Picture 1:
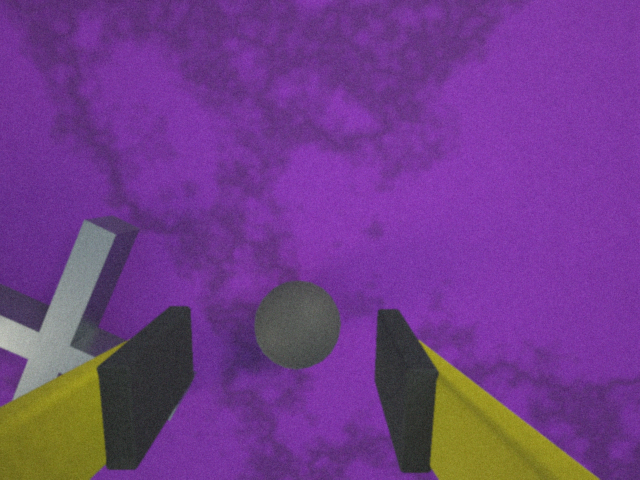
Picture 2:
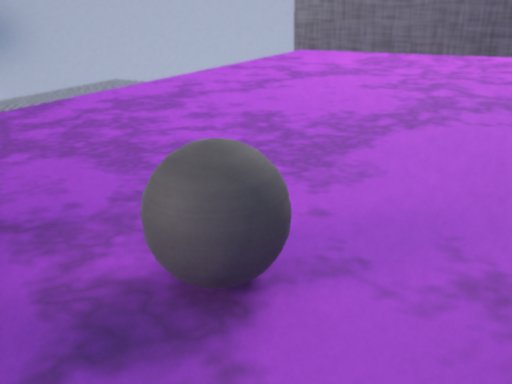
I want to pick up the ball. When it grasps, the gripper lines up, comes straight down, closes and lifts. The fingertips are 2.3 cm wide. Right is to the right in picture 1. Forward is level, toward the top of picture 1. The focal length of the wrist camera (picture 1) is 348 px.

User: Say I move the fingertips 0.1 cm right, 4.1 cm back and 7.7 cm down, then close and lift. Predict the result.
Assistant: It's held firmly, and lifts cleanly.

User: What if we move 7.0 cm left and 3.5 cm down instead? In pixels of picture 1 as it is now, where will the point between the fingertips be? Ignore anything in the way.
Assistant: (127, 307)

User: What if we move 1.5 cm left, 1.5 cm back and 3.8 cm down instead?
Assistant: (260, 337)
